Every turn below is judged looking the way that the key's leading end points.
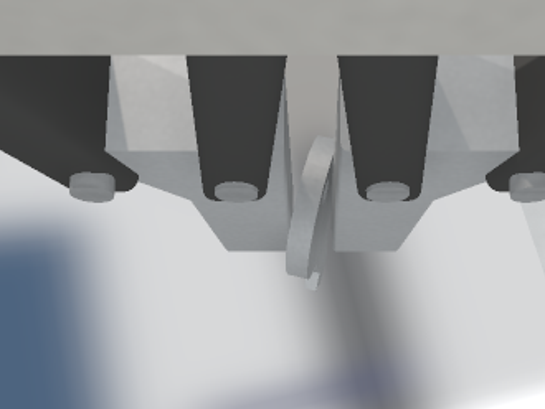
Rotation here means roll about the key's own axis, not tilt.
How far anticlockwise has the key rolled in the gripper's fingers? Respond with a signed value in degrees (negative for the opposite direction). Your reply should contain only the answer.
-15
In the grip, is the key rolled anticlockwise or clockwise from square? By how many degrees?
15° clockwise
